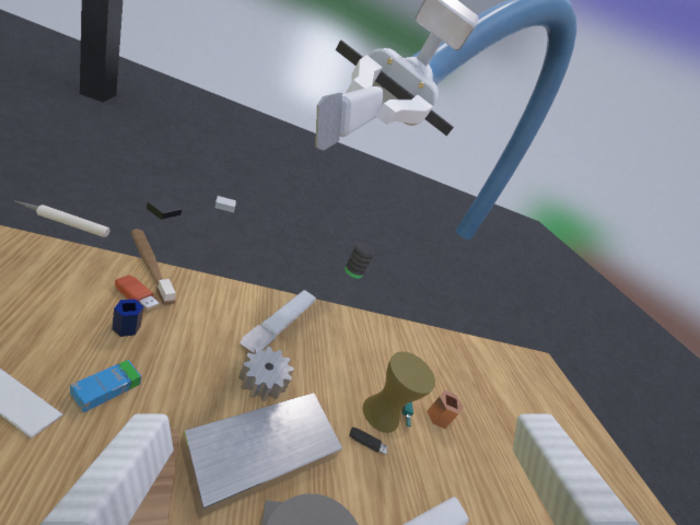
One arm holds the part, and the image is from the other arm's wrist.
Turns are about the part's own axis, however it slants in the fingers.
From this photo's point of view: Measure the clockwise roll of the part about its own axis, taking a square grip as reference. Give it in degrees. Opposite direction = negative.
-28
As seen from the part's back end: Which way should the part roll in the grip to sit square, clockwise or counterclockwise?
counterclockwise
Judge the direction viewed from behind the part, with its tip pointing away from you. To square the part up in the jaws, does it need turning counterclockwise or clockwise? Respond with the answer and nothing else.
counterclockwise
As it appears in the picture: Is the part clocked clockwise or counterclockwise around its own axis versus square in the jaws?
counterclockwise
